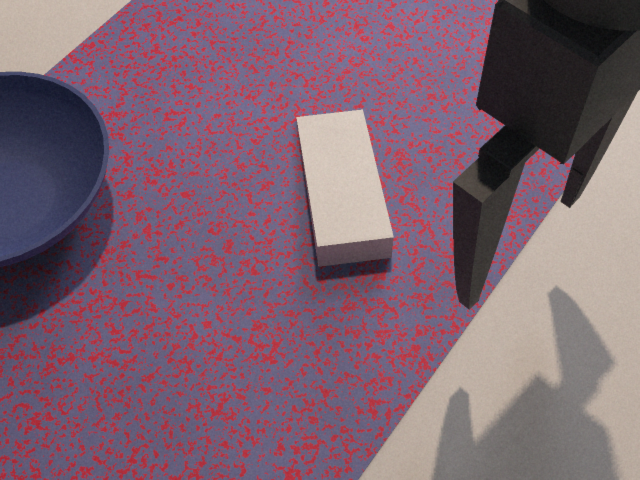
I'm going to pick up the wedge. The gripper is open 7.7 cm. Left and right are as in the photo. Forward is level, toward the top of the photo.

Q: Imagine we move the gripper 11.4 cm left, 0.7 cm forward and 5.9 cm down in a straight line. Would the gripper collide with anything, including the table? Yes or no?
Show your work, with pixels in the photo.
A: Path of the gripper's tip: [520, 249] to [306, 294]
Height above the table: 5.6 cm to -0.3 cm
After 10.2 cm, a finger hits the wedge at [390, 228].
Answer: Yes
